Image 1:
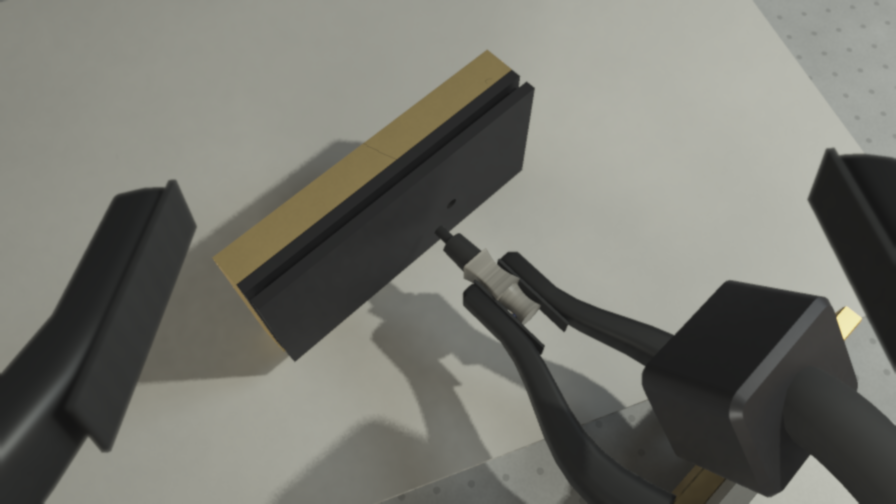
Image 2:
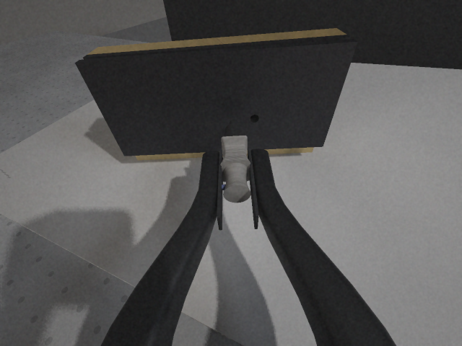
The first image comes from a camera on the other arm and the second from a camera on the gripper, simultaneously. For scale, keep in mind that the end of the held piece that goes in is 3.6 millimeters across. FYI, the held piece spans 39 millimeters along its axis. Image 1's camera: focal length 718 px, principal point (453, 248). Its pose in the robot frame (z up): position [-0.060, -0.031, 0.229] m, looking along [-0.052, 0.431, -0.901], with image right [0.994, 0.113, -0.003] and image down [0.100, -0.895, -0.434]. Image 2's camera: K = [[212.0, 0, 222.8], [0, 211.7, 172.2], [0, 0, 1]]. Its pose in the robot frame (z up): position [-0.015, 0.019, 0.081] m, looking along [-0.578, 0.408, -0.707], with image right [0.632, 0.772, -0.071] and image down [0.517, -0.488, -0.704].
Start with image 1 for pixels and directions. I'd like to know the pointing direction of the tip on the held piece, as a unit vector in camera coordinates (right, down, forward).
[-0.69, -0.65, 0.32]
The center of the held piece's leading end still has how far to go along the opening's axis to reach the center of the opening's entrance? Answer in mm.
4.3 mm
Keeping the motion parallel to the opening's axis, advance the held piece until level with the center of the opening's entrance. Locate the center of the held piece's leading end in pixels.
(429, 220)
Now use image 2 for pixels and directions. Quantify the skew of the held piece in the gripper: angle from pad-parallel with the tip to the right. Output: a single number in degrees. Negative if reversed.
0
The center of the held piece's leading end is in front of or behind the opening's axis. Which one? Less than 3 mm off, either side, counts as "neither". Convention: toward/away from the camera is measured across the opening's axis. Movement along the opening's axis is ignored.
neither
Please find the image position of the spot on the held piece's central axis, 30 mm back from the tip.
(235, 172)
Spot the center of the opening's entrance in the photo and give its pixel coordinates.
(254, 118)
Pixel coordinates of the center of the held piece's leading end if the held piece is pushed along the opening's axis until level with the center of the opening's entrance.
(233, 118)
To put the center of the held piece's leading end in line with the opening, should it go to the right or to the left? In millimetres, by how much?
right, 9.4 mm
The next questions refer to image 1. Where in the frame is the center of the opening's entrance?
(451, 203)
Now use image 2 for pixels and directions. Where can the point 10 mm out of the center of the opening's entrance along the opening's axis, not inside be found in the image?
(256, 131)
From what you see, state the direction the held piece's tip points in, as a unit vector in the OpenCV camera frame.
[0.01, -0.71, 0.71]
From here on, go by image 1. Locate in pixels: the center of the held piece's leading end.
(438, 229)
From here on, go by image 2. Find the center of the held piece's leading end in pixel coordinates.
(233, 123)
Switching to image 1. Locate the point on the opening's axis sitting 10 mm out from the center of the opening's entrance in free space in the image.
(473, 224)
